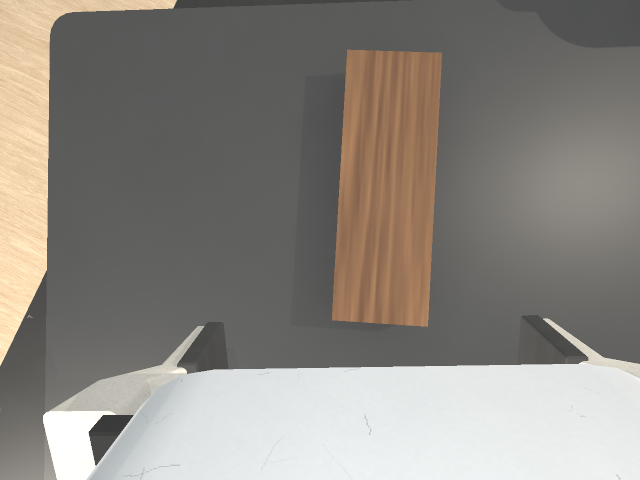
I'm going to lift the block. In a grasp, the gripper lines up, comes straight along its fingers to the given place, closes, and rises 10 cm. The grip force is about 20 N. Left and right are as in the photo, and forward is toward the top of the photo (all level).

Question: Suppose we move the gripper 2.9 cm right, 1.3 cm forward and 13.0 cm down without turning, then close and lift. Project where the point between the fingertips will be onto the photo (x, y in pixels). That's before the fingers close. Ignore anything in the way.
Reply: (398, 275)

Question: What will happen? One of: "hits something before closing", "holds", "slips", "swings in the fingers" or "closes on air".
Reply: holds
